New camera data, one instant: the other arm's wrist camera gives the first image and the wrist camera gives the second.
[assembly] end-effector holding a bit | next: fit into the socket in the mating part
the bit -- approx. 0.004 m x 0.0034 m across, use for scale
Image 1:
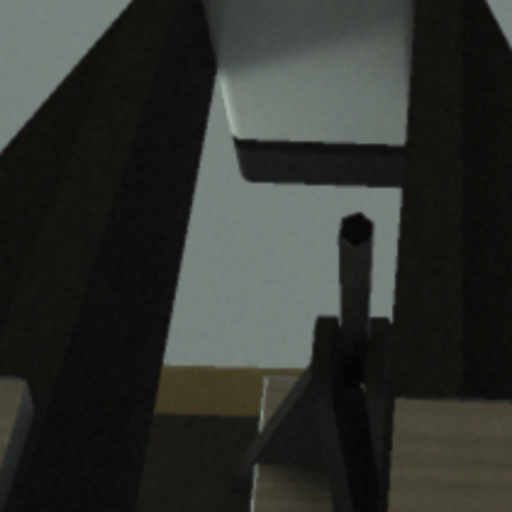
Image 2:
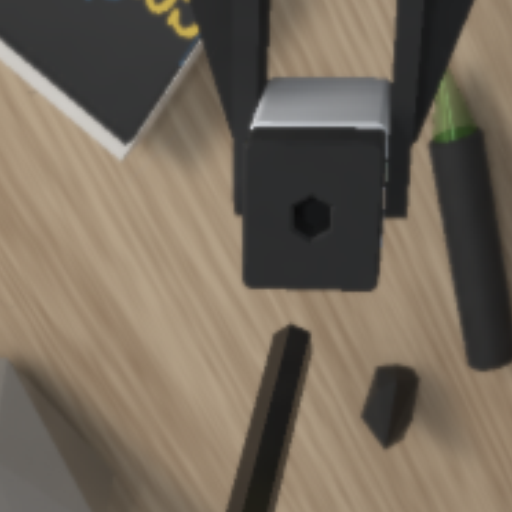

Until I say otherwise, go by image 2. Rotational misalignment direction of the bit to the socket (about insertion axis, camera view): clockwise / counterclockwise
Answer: counterclockwise
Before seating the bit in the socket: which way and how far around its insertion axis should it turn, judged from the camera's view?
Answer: clockwise 7°
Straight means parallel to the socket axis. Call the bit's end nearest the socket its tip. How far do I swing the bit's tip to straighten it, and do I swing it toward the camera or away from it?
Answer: 11°, away from the camera
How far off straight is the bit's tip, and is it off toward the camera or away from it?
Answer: 11°, toward the camera
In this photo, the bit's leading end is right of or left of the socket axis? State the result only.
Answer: Right
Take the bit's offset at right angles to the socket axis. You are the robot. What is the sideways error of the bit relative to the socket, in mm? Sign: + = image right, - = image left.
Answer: +0.7 mm
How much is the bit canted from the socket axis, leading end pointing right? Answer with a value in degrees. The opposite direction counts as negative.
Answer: 1
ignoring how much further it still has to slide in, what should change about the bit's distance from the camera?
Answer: make it closer
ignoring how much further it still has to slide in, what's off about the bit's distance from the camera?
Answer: it's too far
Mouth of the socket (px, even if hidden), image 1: [337, 105]
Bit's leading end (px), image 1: [356, 229]
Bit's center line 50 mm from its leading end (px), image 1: [355, 332]
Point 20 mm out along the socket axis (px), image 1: [347, 212]
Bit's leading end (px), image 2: [293, 341]
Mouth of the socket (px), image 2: [311, 218]
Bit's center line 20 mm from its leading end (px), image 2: [261, 468]
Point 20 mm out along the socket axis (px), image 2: [297, 283]
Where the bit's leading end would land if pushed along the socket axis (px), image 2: [313, 242]
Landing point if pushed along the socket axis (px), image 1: [342, 80]
